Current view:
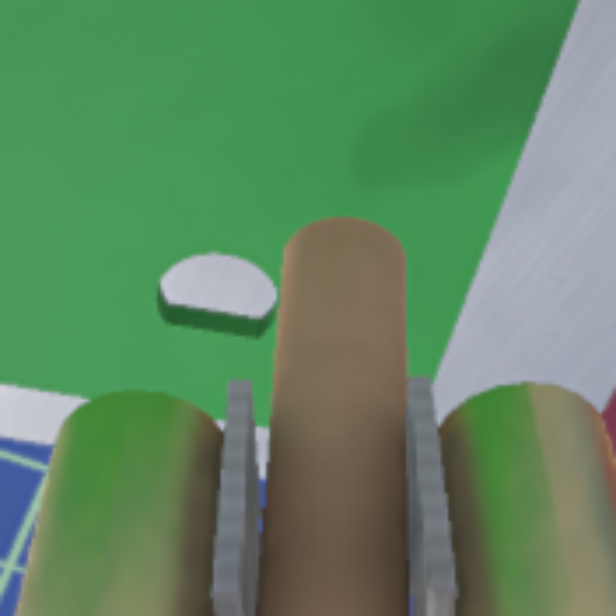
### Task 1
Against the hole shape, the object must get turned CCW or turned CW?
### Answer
CW
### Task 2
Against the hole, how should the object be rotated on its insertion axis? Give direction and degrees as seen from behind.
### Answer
Clockwise 14°
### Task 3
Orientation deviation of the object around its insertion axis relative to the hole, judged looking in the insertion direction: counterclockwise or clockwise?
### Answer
counterclockwise
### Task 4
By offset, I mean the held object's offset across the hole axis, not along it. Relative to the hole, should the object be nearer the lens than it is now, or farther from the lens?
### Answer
Farther
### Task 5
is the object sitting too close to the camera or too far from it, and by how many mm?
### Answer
too close to the camera, 12 mm
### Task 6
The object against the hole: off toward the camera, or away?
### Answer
toward the camera
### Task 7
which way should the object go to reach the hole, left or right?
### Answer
left
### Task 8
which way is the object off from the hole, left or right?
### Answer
right
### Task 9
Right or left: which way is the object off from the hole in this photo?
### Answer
It's off to the right.
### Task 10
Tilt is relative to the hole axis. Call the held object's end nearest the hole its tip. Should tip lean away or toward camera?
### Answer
away
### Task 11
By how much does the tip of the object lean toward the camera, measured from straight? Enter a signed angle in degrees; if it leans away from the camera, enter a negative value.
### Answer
9°
